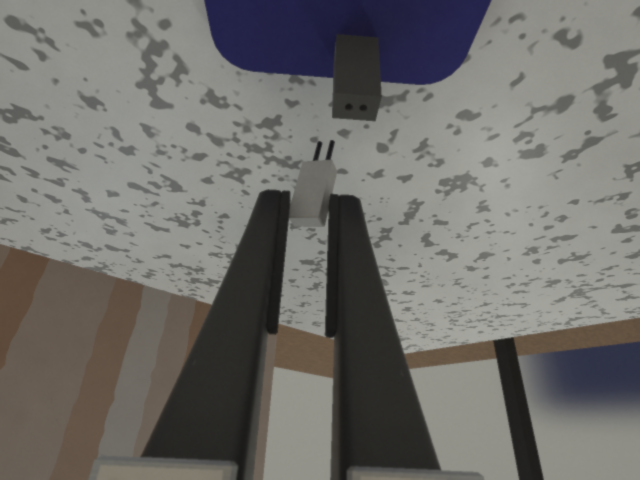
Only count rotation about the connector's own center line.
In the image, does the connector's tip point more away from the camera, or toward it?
away
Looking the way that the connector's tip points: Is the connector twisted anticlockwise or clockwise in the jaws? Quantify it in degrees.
23° anticlockwise
